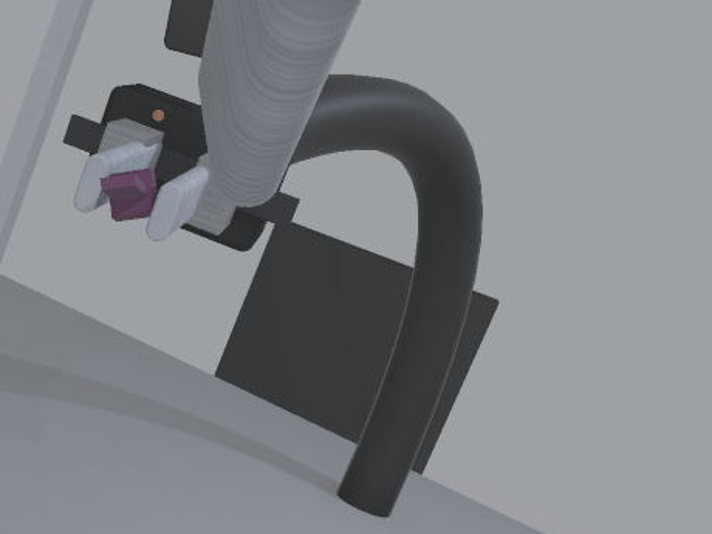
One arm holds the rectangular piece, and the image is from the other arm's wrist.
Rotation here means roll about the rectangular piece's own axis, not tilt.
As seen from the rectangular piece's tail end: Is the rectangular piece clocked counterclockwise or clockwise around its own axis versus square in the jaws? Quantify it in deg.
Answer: 29° clockwise
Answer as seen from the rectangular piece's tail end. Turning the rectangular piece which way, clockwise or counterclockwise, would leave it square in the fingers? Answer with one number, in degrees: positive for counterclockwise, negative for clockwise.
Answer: 29
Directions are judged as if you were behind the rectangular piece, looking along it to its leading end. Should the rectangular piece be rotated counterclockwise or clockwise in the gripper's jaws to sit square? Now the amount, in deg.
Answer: 29° counterclockwise
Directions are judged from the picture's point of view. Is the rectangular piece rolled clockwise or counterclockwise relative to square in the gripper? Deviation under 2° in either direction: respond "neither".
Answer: Counterclockwise
